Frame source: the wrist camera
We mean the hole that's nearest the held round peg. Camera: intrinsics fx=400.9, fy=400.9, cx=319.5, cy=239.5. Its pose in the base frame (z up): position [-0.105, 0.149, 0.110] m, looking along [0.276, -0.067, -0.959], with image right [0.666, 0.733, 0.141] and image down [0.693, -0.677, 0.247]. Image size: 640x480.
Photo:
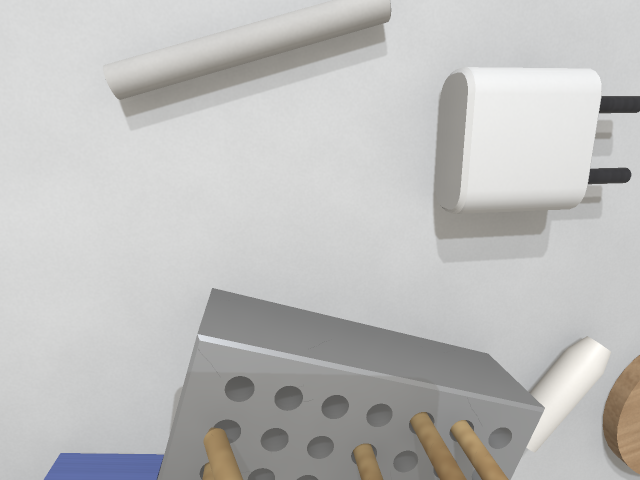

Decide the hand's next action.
Tilt the held round peg's back end 18.6° to the left, pivoting on its leading end. Move the held round peg 3 mm to the right and 2 mm further from the camera. Then push it straight in.

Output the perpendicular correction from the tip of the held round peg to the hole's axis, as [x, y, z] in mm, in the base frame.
[4.0, 0.2, 0.0]

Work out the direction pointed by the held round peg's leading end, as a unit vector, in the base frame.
[-0.24, -0.22, -0.95]

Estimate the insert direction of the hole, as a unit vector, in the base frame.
[0.00, 0.00, -1.00]

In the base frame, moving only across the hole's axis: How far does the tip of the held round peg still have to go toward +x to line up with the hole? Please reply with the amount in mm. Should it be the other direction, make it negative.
+4
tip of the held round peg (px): x=211, y=429
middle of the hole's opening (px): x=226, y=431
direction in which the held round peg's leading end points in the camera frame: [-0.45, -0.25, 0.86]
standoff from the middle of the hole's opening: 2 mm
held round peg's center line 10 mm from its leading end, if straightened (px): x=206, y=464
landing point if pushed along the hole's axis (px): x=213, y=422
